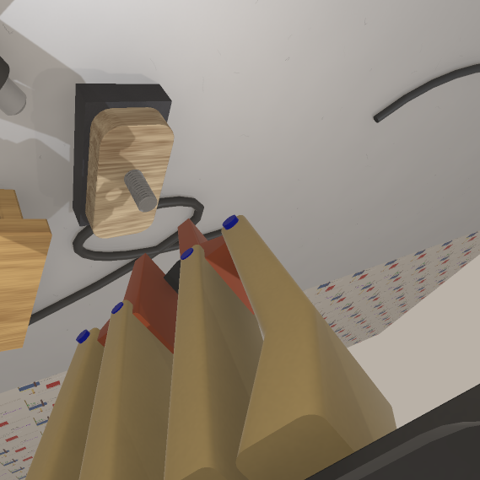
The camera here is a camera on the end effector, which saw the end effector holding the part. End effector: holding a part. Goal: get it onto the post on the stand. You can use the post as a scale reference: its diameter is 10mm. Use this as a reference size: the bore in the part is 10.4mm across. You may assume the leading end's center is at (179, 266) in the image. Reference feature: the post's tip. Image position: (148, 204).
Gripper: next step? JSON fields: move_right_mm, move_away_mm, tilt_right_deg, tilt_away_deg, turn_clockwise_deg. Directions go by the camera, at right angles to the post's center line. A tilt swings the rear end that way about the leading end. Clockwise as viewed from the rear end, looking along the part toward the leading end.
{"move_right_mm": 0.8, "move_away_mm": 2.5, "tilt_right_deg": -14, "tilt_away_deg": -17, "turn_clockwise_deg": 0}
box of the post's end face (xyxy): [138, 197, 157, 212]
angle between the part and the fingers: 61°
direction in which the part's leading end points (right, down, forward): [-0.66, -0.72, 0.22]
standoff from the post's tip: 38.2 mm
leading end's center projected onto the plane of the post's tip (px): (144, 202)
